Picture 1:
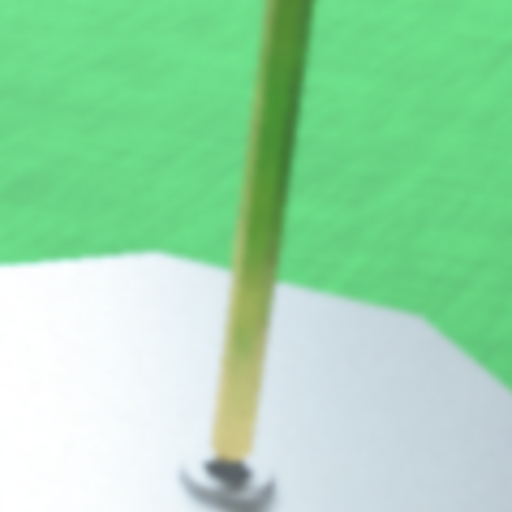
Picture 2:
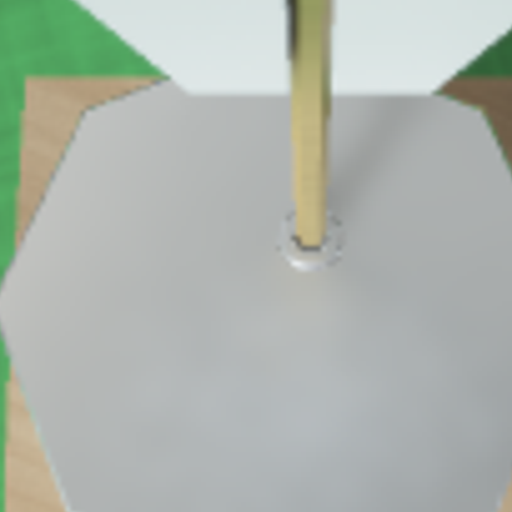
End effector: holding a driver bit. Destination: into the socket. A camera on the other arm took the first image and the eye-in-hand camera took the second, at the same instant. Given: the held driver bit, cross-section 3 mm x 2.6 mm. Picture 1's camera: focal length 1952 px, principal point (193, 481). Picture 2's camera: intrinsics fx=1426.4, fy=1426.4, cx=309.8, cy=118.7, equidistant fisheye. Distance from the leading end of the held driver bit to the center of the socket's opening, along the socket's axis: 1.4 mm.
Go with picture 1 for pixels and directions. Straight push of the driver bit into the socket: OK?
Yes. It's lined up and straight, so slide it straight in.

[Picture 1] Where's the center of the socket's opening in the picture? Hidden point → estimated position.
(228, 469)

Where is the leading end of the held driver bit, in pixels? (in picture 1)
(230, 452)

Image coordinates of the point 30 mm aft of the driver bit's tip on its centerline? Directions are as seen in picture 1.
(287, 26)

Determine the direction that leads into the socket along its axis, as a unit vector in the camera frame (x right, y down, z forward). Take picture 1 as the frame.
[-0.11, 0.86, 0.51]

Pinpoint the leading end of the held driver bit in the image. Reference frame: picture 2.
(311, 233)

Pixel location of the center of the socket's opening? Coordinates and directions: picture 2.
(311, 237)

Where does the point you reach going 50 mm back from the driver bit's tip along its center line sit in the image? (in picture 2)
(310, 61)

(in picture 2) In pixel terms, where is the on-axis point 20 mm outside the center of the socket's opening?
(311, 183)

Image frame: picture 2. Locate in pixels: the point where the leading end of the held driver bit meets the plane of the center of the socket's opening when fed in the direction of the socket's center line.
(311, 237)

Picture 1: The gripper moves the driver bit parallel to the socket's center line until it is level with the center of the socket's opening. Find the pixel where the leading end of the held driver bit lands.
(228, 469)
